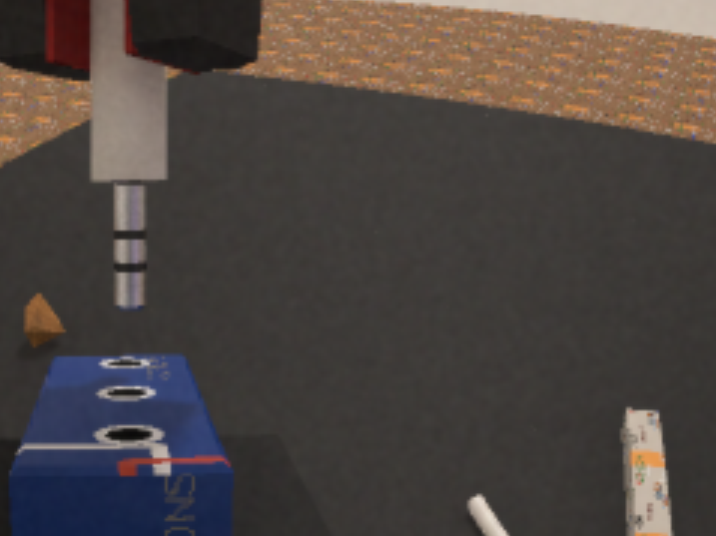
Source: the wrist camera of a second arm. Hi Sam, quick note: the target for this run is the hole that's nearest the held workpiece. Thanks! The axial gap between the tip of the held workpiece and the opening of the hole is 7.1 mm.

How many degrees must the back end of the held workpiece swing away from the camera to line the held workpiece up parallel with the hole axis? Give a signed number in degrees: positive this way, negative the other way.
0
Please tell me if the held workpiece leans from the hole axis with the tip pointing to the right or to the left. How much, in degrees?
0°
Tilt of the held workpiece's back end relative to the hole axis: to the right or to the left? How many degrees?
0°
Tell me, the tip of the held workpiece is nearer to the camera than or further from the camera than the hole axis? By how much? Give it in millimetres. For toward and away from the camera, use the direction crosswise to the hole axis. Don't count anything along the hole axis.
Nearer, 5 mm
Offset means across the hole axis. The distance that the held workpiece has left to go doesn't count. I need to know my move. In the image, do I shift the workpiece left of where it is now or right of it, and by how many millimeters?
Left of it, 1 mm
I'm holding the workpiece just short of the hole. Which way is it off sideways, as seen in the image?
Right.
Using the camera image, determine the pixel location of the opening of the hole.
(125, 363)
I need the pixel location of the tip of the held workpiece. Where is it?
(130, 309)
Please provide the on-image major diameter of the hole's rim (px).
34 px
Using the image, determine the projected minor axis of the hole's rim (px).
7 px
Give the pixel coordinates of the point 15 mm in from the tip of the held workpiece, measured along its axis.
(129, 171)
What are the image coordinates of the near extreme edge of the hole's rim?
(125, 367)
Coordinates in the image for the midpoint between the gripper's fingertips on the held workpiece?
(128, 68)
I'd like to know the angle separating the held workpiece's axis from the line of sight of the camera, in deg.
82°
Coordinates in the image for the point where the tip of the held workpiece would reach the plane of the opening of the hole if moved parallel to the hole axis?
(131, 372)
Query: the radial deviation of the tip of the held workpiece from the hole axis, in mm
5 mm
